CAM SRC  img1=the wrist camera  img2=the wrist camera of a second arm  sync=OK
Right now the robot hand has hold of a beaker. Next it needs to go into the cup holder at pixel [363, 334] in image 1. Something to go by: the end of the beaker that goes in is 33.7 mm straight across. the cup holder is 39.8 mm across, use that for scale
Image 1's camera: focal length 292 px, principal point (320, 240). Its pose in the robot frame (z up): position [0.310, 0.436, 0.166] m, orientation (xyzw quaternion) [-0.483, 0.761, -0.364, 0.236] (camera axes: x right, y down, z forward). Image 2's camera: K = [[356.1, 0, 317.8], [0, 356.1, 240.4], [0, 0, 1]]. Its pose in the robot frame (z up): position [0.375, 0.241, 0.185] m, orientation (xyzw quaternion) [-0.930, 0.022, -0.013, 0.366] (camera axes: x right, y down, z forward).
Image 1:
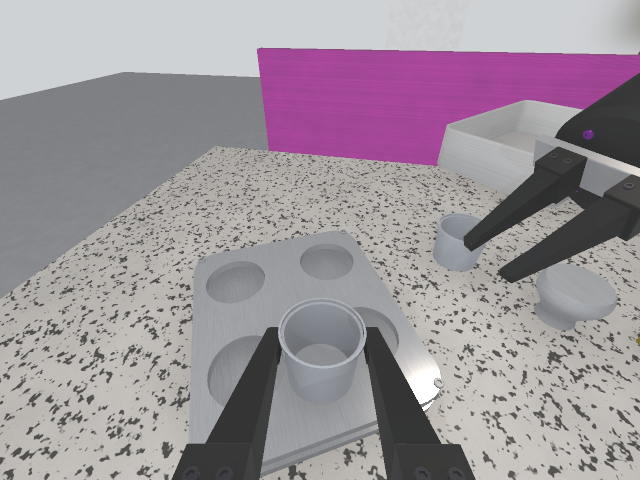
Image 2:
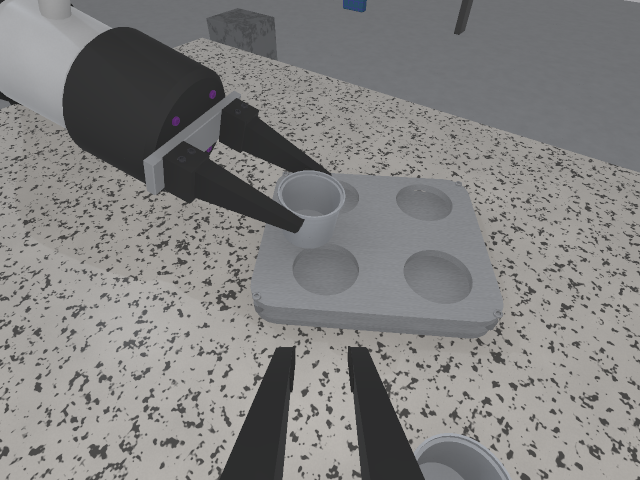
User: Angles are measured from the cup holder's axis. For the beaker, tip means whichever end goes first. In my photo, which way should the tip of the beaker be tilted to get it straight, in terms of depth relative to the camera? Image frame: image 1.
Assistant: Away from the camera
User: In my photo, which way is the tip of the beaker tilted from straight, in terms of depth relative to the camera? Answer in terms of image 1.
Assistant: Toward the camera
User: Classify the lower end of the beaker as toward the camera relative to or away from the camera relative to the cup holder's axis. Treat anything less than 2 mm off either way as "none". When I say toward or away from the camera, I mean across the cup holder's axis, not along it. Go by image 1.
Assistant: Toward
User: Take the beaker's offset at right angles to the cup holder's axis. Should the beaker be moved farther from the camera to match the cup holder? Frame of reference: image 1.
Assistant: Yes
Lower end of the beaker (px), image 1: (320, 371)
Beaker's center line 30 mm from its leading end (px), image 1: (322, 331)
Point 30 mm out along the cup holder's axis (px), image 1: (368, 300)
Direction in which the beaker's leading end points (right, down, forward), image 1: [-0.02, 0.84, 0.54]
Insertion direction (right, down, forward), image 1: [0.01, 0.78, 0.62]
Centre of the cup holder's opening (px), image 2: (325, 267)
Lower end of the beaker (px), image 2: (307, 228)
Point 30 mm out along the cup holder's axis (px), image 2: (327, 232)
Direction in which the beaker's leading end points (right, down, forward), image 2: [-0.10, 0.63, 0.77]
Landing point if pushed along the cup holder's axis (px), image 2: (307, 230)
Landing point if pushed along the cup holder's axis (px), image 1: (320, 372)
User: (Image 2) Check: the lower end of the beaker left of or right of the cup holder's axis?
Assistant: Left
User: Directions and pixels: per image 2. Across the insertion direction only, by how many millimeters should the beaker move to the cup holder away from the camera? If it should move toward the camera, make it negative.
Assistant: -31.1 mm
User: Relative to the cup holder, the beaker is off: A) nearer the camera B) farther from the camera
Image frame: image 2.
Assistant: B
